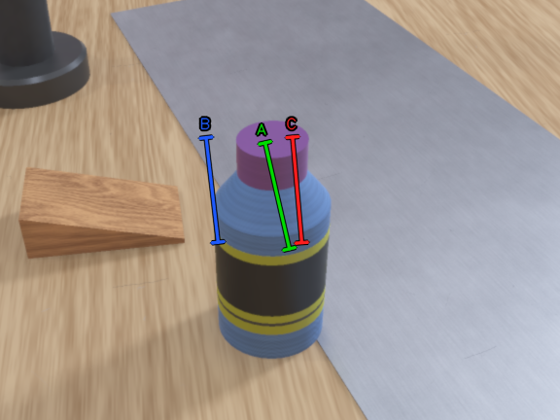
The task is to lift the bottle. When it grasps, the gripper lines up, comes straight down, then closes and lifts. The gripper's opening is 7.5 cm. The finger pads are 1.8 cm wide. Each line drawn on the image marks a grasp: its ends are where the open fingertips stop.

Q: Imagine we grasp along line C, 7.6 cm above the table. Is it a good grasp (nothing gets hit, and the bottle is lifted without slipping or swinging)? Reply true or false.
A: true
